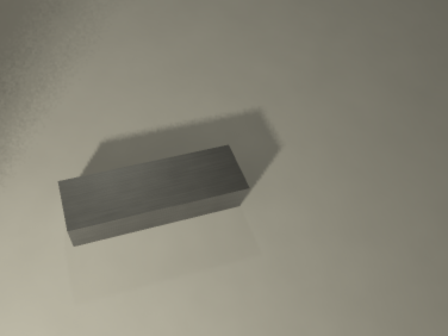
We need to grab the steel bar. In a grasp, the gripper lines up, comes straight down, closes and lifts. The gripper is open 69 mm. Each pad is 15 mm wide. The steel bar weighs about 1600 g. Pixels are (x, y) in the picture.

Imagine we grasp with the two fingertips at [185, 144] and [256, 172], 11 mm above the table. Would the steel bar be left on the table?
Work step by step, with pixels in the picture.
Way in: clear.
The fingers overlap it by 20 mm from their tips.
They meet a corner or a slope.
That's too steep for friction to hold.
Answer: Yes
